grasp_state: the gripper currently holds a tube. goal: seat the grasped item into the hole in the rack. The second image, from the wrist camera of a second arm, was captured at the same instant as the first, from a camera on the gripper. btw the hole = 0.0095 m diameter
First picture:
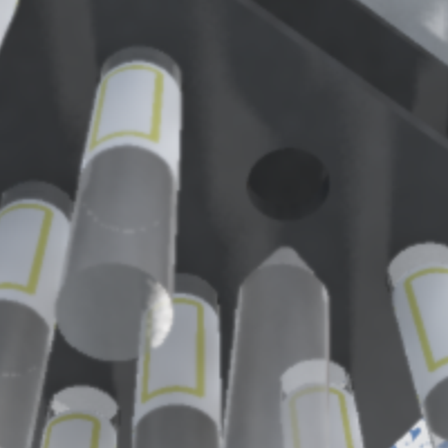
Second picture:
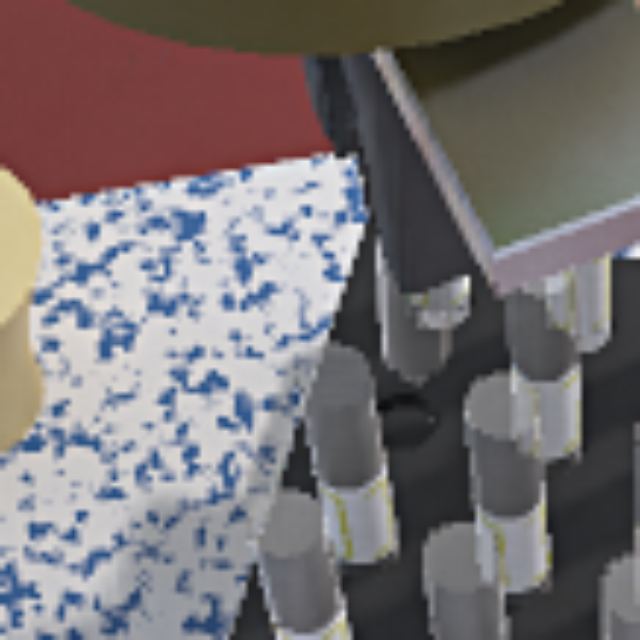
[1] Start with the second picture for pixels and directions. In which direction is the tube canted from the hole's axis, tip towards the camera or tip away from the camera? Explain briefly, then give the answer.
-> If it were straight, the tube would be seen about 34° from end-on
It's seen about 29° from end-on
Its back end leans 34 - 29 = 5° towards the camera, so its tip points away from the camera
Final answer: Away
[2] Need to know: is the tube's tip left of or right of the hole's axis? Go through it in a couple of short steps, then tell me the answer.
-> Tip at (416, 377), hole at (403, 421)
Gap along the axis ≈ 10.9 mm
Pushed straight in, it lands at (422, 420)
Its miss has a component of 18.9 px right
Scale that way ≈ 7.2 px/mm
Offset = 18.9 / 7.2 = 2.6 mm
Final answer: Right
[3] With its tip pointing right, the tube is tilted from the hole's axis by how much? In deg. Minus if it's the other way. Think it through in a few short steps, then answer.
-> Tip at (416, 377)
10 mm back along its center line: (415, 340)
If it were straight, that would be at (411, 335)
The difference has a component of 3.5 px right
At about 7.62 px/mm, that's 3.5 / 7.62 = 0.5 mm
Its back end leans asin(0.5 / 10) = 3° that way, so its tip points left
Final answer: -3
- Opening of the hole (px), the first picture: (288, 185)
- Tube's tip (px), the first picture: (285, 256)
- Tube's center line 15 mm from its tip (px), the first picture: (280, 345)
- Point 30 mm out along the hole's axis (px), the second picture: (385, 295)
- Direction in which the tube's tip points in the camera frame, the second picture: [-0.06, 0.55, 0.83]
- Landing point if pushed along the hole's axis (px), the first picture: (278, 203)
